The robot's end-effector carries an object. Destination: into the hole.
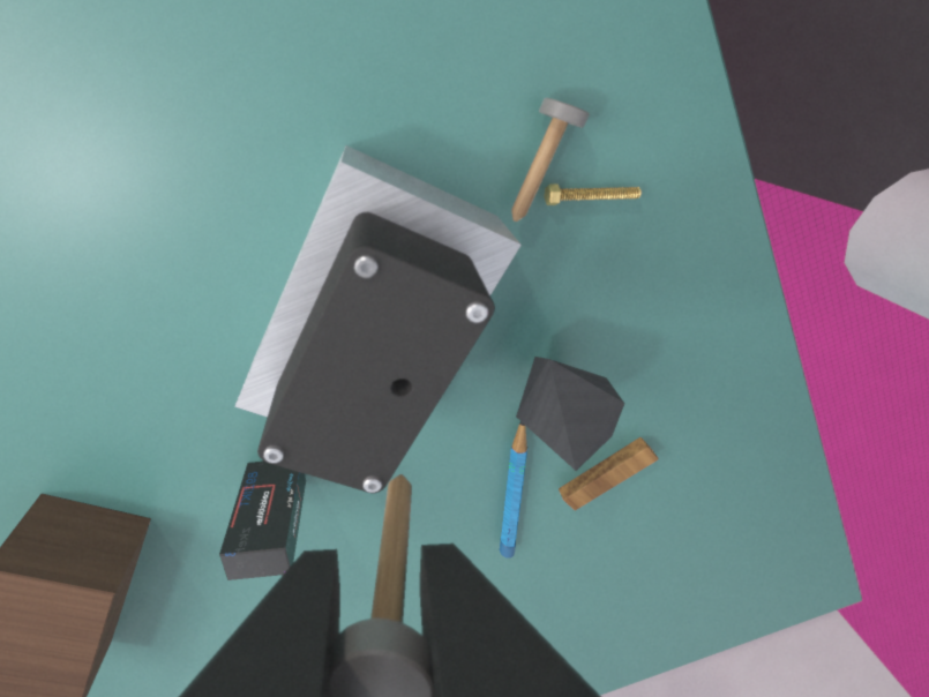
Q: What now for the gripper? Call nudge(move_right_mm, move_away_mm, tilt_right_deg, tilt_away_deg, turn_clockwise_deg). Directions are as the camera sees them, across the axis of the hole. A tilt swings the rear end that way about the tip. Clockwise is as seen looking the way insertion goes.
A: nudge(2.3, -4.7, 7, 6, 0)
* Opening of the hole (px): (401, 387)
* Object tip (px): (401, 476)
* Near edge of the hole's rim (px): (401, 379)
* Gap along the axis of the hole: 30.1 mm
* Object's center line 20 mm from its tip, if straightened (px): (406, 550)
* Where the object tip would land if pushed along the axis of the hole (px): (395, 400)
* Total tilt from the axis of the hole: 10 deg
